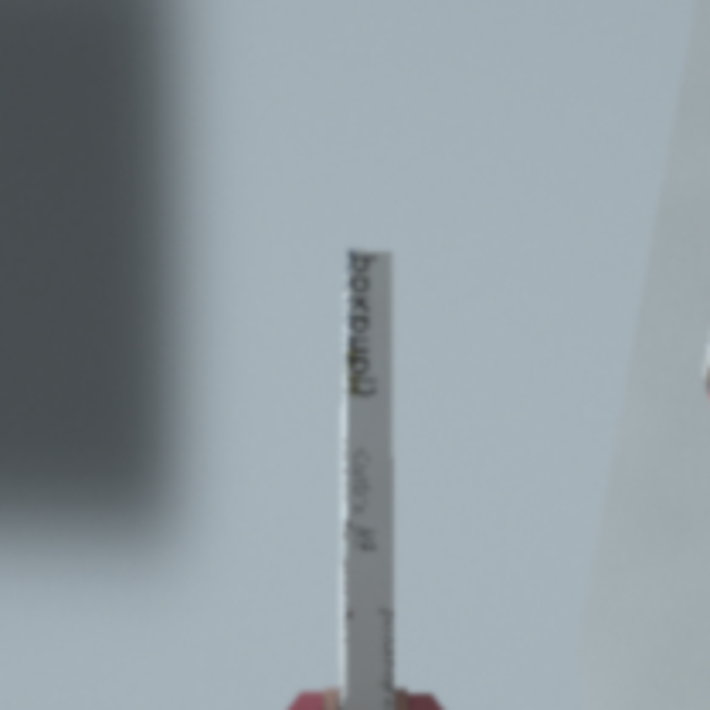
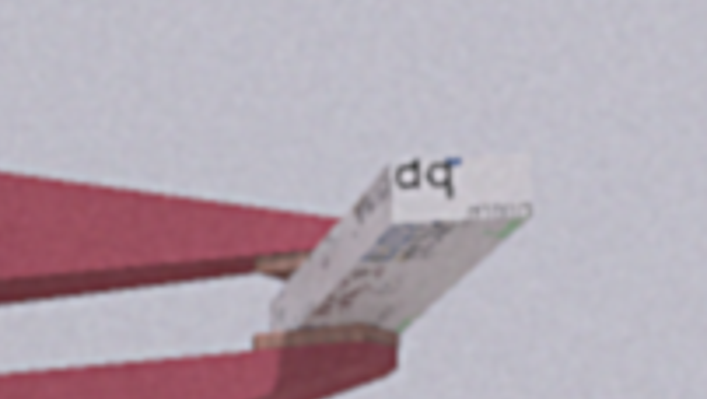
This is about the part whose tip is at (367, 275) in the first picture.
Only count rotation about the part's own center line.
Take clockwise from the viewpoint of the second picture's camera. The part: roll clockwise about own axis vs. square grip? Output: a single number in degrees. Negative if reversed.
-4

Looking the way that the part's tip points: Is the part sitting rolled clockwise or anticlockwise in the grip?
Clockwise

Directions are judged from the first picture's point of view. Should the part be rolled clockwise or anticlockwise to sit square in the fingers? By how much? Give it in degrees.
Anticlockwise, 4°

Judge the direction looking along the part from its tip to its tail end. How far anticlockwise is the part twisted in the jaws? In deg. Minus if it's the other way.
4
